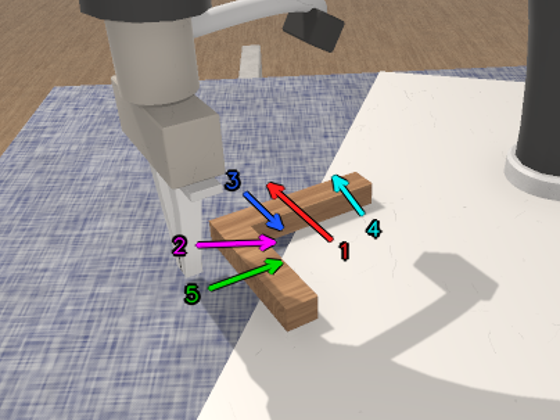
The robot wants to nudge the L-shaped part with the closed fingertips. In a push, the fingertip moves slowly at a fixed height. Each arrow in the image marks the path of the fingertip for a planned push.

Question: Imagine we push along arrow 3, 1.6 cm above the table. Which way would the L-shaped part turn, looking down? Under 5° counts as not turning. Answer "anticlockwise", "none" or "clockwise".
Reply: none
